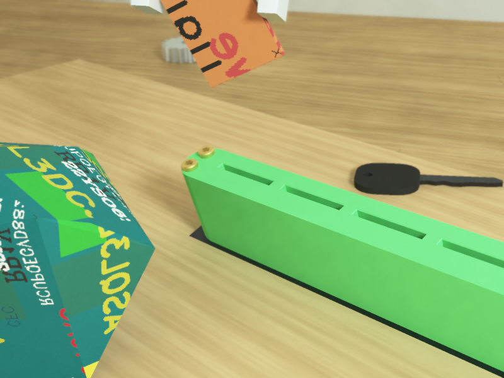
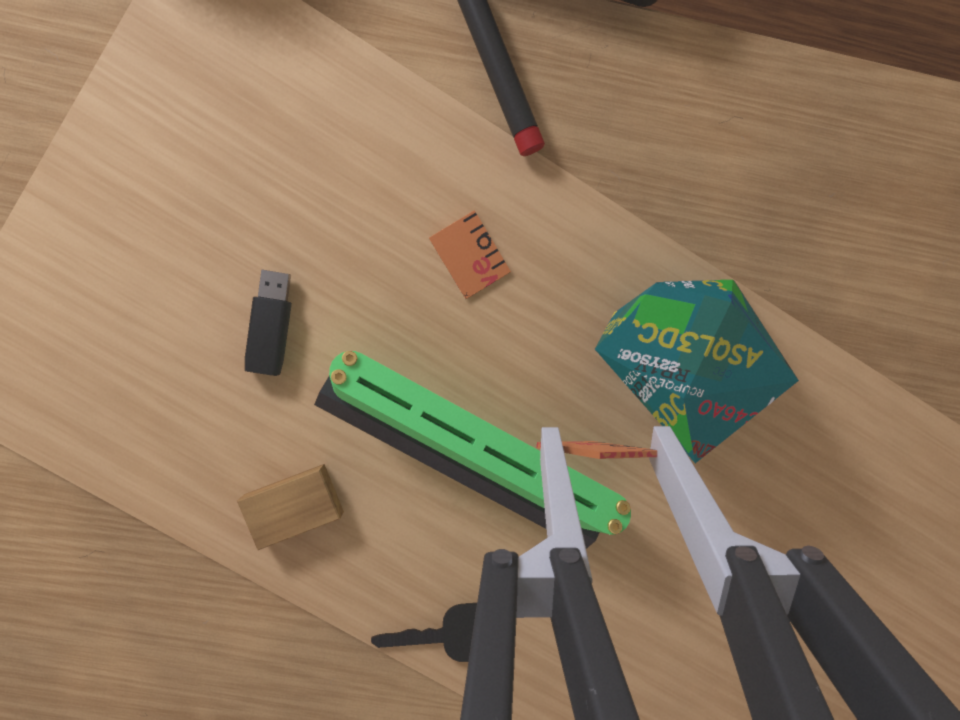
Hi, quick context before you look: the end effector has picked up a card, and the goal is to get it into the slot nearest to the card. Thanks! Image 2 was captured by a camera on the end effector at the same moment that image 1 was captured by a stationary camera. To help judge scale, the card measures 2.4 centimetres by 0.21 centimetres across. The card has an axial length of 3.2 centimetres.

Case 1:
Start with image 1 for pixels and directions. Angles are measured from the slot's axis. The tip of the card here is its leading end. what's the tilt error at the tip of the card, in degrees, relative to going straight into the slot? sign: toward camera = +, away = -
+14°
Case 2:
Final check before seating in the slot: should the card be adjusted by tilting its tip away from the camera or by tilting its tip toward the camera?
It should be adjusted by tilting its tip 14° away from the camera.
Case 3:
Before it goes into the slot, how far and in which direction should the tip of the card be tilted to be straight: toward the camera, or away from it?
14° away from the camera
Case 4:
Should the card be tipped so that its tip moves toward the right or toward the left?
Its tip should move toward the left.
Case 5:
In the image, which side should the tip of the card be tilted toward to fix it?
Left
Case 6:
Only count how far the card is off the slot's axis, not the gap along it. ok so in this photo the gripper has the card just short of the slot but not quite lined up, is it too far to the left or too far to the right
too far to the left
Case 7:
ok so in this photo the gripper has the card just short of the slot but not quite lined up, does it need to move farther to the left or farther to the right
farther to the right
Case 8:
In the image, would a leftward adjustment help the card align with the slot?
No
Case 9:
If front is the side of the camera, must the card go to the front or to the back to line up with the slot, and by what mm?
To the back, 1.7 mm.
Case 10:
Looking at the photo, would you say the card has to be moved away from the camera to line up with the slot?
Yes
